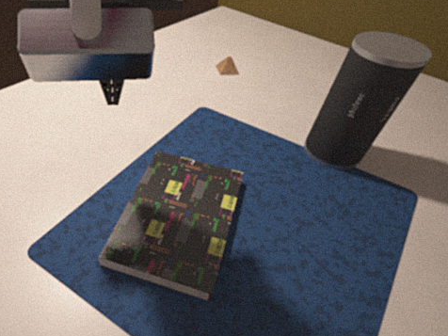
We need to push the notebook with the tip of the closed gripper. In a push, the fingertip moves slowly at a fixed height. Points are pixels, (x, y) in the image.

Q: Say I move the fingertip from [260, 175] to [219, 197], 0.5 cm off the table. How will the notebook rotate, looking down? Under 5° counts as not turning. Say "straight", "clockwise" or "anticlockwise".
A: anticlockwise
